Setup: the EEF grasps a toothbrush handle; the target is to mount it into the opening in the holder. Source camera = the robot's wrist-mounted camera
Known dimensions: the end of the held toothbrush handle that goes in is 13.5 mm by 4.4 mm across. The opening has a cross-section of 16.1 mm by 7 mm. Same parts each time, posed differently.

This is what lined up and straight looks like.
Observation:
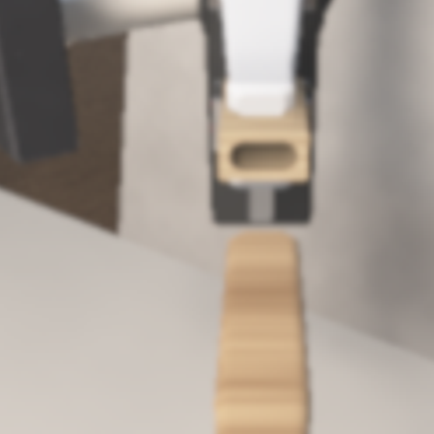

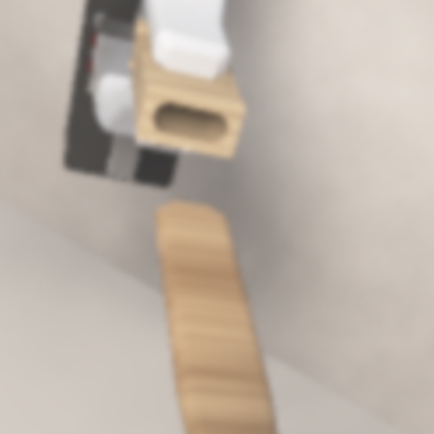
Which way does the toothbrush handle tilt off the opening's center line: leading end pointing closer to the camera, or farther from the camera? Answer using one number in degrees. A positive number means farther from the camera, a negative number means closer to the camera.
0
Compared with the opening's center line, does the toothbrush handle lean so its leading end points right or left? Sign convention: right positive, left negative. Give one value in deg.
0
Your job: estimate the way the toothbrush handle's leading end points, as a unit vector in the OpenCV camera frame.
[-0.15, -0.62, 0.77]

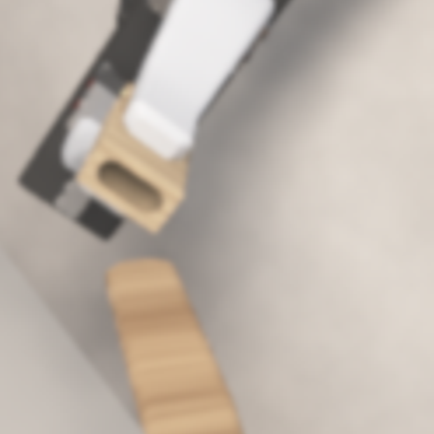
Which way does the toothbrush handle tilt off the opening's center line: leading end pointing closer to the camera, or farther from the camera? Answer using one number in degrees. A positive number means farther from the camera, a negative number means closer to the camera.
8
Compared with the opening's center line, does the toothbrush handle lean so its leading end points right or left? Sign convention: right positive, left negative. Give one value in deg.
-13
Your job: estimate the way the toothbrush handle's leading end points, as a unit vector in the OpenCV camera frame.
[-0.26, -0.49, 0.83]

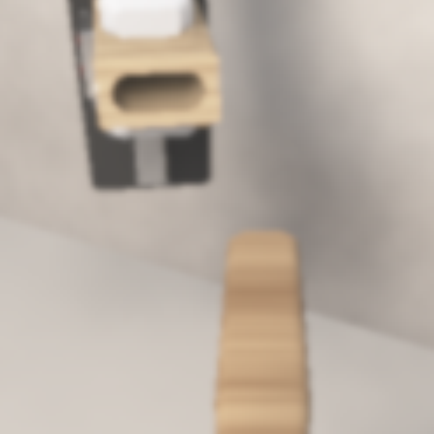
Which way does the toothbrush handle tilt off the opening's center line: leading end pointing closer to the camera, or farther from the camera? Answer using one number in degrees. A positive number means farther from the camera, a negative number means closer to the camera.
4
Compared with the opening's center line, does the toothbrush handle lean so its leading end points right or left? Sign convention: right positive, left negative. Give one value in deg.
8
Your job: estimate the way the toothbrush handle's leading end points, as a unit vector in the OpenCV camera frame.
[0.01, -0.57, 0.82]

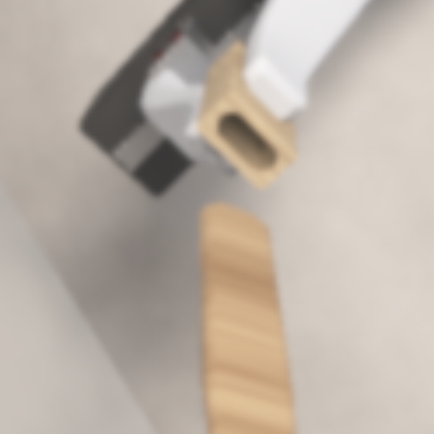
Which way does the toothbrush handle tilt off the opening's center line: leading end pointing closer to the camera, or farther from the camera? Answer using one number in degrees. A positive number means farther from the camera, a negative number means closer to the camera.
-3
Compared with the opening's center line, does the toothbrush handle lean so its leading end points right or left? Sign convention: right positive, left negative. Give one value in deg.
-4
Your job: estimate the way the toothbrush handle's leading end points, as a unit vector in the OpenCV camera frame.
[-0.06, -0.62, 0.78]

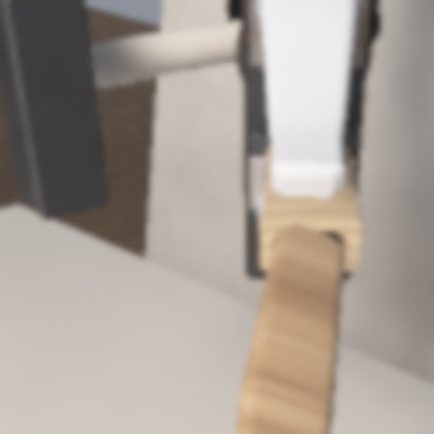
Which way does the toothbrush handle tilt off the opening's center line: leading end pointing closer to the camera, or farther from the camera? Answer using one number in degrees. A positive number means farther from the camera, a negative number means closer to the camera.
0
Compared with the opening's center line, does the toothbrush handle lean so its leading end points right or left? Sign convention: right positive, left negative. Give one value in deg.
4
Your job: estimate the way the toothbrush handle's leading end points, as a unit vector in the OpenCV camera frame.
[0.12, -0.57, 0.81]

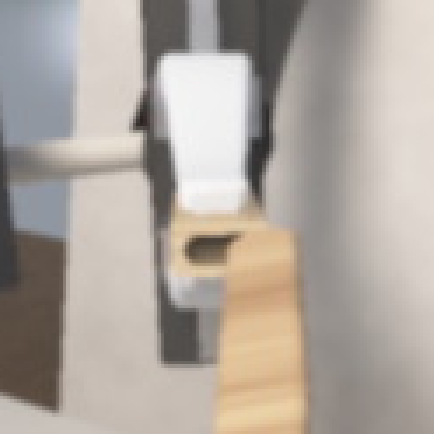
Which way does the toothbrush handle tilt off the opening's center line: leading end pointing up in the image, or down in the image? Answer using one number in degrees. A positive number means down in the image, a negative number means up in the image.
-14
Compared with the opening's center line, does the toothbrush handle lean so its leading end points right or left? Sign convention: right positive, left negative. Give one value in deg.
5
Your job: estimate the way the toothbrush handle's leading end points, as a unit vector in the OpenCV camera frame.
[0.01, -0.57, 0.82]
